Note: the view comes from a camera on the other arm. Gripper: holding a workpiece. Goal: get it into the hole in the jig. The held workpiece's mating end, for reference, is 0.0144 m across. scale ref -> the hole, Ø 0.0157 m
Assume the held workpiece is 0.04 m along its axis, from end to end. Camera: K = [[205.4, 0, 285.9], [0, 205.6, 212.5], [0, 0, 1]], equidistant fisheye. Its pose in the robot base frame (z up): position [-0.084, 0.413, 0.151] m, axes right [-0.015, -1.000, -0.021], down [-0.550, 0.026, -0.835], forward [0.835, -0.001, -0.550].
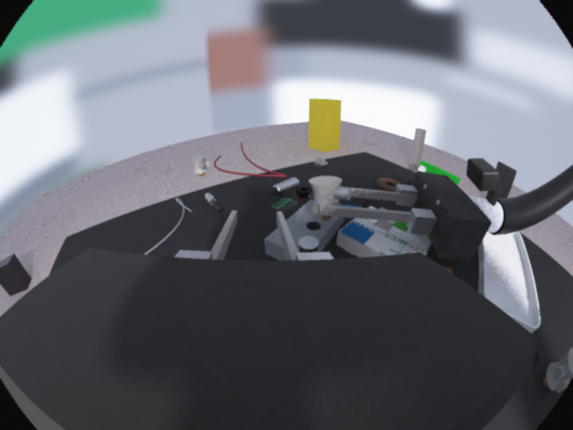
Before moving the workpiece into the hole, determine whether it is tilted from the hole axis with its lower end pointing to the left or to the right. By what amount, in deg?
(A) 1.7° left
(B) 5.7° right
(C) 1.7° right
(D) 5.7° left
B
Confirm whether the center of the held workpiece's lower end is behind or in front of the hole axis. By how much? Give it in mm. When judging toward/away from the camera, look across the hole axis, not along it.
0.9 mm in front
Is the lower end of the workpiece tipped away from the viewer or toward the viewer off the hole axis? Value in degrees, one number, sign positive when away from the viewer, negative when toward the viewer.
-7.9
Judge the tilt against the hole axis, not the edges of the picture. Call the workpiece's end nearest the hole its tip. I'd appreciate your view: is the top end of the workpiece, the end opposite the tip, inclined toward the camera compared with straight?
No
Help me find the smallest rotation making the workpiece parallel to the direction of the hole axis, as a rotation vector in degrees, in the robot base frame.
[4, -9, 0]
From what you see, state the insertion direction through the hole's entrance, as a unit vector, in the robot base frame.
[0.00, 0.00, -1.00]
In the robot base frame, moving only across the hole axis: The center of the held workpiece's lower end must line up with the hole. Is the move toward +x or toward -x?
+x
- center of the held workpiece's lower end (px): (326, 218)
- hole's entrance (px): (313, 225)
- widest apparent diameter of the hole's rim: 15 px
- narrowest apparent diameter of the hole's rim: 9 px
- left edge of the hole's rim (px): (306, 225)
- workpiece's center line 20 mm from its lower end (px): (325, 200)
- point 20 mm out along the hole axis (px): (314, 209)
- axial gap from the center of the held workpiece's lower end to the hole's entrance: 11.3 mm
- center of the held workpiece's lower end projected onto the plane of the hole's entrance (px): (325, 227)
